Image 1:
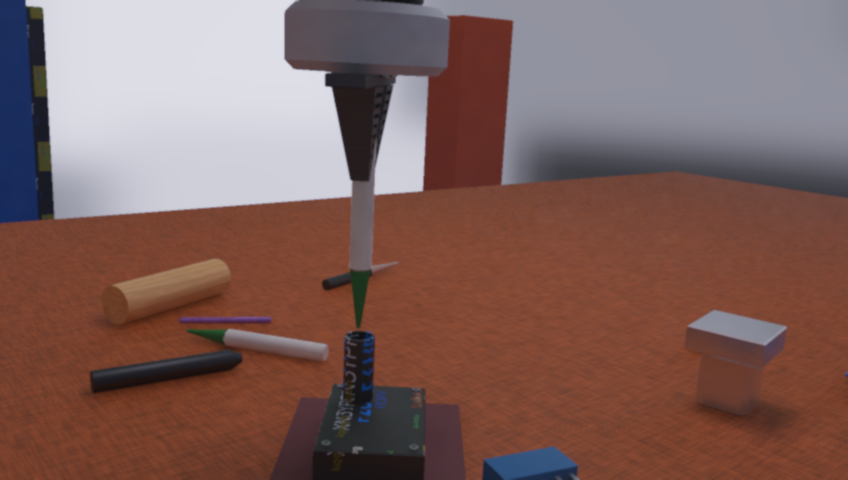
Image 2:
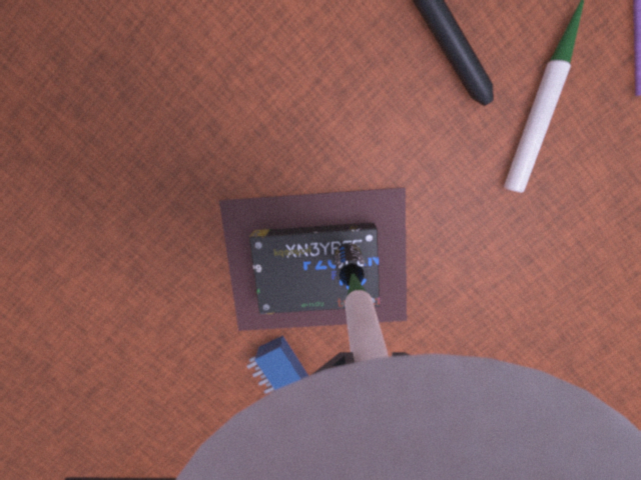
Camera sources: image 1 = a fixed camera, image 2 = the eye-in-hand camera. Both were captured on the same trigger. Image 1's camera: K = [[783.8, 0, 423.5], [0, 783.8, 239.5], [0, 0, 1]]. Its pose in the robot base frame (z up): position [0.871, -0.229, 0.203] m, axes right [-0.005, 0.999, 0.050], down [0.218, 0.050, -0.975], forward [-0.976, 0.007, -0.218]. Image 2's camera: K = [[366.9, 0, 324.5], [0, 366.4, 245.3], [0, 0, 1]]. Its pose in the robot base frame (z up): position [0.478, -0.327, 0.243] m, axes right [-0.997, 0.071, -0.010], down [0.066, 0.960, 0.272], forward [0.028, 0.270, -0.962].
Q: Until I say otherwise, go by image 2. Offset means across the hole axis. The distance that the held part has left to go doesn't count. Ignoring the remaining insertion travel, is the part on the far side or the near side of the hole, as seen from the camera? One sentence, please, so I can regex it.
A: It is on the near side.
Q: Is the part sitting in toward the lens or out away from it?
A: in
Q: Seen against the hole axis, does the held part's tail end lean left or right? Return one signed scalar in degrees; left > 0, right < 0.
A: 0
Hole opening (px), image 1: (359, 335)
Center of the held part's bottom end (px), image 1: (358, 327)
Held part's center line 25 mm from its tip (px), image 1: (359, 282)
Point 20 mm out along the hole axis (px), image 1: (361, 299)
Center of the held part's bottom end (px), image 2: (353, 275)
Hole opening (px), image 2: (351, 275)
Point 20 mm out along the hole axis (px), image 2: (354, 289)
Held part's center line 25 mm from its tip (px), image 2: (357, 295)
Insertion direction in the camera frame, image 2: [0.01, -0.27, 0.96]
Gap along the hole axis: 4.2 mm
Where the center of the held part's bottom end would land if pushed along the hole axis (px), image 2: (352, 273)
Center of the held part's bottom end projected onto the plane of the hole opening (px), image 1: (358, 335)
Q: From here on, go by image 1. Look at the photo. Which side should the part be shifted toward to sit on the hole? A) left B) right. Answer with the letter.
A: B
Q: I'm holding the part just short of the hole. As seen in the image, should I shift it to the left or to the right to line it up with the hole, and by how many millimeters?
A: To the right, 1.0 mm
